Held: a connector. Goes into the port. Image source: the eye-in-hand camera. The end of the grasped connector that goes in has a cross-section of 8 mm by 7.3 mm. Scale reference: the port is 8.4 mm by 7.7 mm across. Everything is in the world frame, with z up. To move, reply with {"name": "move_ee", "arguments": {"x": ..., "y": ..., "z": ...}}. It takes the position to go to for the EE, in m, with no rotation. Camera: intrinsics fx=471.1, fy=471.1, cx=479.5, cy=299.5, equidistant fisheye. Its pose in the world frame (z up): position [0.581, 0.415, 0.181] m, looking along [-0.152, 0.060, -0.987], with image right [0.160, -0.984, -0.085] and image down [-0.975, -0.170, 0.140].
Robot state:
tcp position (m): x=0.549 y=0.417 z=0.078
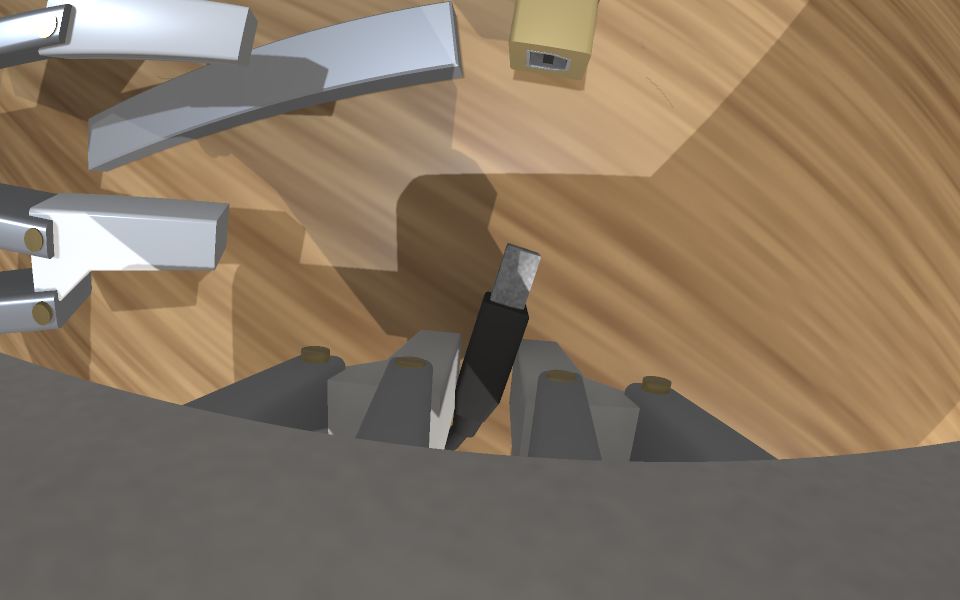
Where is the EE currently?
x=0.549 y=0.417 z=0.078
